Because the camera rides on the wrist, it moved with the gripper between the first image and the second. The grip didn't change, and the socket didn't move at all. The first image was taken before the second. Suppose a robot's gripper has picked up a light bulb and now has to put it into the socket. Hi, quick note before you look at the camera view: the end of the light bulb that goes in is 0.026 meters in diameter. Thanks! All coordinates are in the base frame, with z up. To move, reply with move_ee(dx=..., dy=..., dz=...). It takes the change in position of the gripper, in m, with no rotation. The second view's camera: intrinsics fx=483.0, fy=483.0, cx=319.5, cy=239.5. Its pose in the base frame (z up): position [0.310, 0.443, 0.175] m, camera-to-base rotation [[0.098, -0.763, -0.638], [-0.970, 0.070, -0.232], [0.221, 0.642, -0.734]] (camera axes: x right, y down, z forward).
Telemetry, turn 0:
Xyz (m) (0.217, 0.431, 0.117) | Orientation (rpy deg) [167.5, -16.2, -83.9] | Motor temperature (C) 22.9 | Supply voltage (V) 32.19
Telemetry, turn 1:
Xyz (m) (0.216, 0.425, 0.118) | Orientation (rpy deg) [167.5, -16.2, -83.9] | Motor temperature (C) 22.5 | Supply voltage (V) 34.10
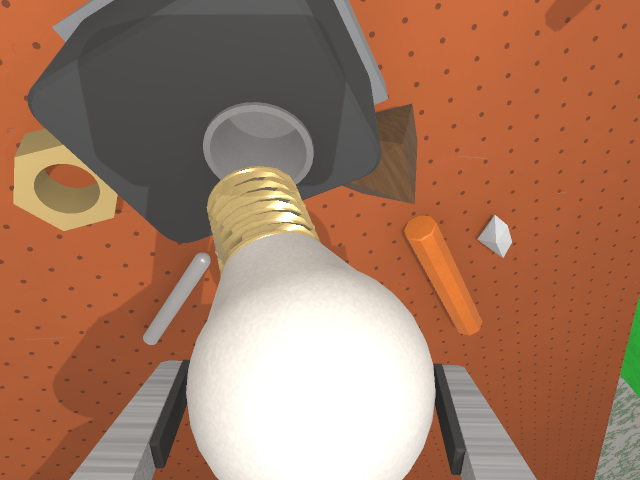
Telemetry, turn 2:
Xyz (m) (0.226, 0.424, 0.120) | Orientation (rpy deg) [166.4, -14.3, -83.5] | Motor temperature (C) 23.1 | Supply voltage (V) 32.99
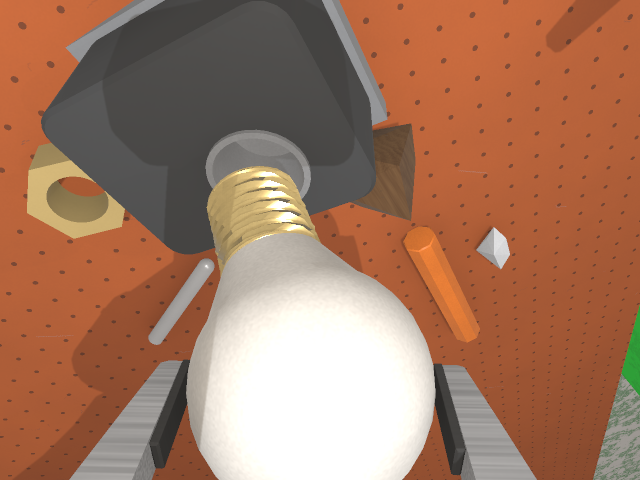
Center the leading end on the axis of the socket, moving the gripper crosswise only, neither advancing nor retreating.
move_ee(dx=-0.001, dy=0.000, dz=0.000)

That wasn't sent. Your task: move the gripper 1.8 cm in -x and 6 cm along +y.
move_ee(dx=-0.018, dy=0.060, dz=0.000)

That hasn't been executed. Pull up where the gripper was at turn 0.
(0.217, 0.431, 0.117)
